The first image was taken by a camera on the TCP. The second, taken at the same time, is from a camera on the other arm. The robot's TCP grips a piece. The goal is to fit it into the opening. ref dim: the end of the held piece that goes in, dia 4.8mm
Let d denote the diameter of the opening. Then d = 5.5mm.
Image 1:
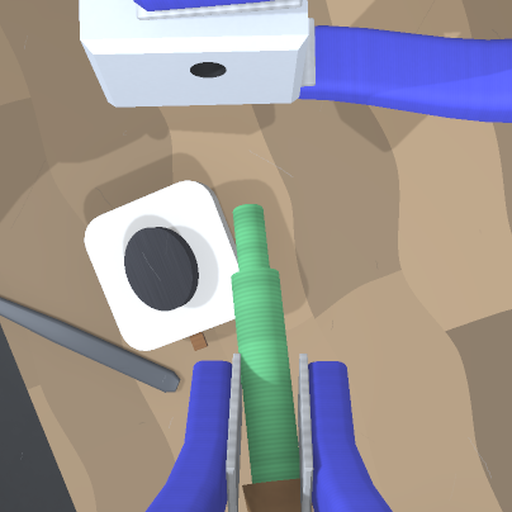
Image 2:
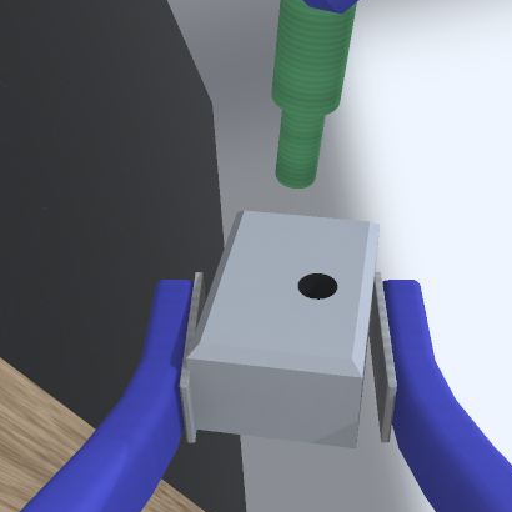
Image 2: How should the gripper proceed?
Tilt the piece's tail end 6° to the left and 5° away from the viewer, pivoting on its tip. Move the piece 3.1 mm to the right and 5.0 mm away from the viewer. Then slide it straight in.

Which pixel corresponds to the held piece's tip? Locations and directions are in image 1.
(247, 209)

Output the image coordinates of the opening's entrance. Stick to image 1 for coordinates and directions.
(208, 70)

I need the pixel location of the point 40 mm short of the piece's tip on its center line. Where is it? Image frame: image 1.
(275, 465)

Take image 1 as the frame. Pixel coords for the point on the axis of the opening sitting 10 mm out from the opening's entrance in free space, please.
(210, 134)

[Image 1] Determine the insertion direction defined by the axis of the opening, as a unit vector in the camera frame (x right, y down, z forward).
[-0.03, -1.00, 0.05]

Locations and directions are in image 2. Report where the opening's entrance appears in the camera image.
(317, 286)

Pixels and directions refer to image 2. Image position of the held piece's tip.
(295, 176)

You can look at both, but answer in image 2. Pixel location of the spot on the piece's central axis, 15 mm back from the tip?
(310, 60)

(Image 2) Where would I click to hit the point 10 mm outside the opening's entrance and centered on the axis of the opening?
(319, 228)

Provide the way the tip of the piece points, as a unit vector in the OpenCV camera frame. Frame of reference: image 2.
[-0.10, 0.67, 0.73]

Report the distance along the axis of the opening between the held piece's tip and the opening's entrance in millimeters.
21.2 mm

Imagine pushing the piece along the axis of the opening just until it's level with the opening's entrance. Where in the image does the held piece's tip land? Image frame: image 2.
(294, 309)

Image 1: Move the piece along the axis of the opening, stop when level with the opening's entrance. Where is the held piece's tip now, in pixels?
(243, 76)
